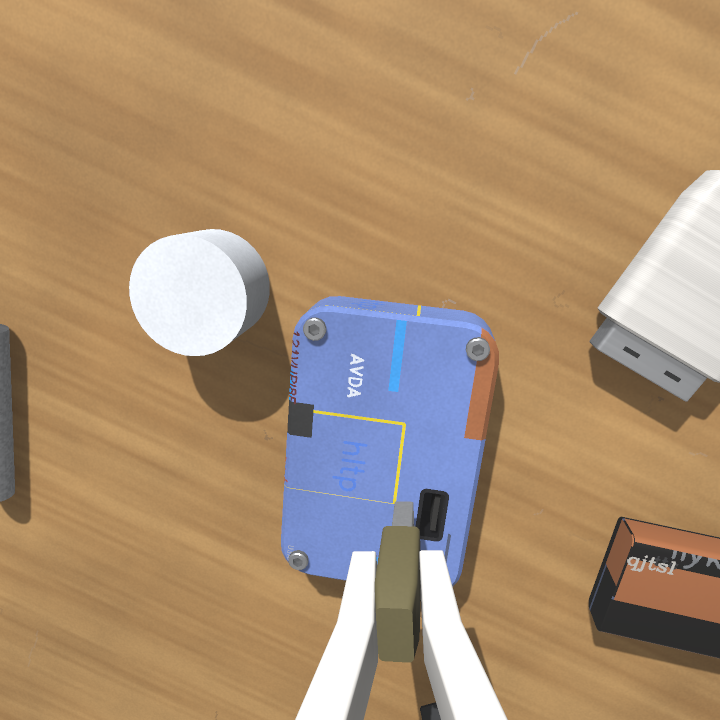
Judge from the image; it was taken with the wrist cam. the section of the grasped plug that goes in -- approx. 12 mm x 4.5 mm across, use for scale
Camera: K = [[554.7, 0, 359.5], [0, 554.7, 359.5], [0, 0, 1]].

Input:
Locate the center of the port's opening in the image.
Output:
(431, 515)
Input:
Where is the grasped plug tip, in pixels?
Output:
(404, 522)
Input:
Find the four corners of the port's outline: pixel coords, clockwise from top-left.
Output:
(424, 491), (445, 495), (438, 538), (418, 535)
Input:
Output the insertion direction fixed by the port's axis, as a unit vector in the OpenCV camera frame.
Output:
[0.13, -0.29, 0.95]
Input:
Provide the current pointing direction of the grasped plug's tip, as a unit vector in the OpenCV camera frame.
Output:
[0.13, -0.29, 0.95]
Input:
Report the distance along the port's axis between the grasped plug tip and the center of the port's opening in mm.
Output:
6.1 mm
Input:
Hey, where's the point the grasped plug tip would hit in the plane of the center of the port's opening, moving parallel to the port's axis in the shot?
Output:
(406, 509)
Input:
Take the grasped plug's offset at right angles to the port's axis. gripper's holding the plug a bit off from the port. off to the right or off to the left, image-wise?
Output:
to the left
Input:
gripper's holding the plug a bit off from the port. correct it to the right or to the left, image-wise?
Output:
to the right
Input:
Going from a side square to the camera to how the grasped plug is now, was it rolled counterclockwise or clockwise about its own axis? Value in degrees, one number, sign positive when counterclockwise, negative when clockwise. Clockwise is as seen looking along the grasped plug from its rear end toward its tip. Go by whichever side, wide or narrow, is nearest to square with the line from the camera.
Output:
6
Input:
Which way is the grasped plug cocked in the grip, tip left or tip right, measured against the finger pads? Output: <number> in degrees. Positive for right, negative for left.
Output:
4
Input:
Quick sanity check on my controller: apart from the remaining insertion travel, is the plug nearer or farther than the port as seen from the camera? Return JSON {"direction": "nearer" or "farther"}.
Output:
{"direction": "nearer"}
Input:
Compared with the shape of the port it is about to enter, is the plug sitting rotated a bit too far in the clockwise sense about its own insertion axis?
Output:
No
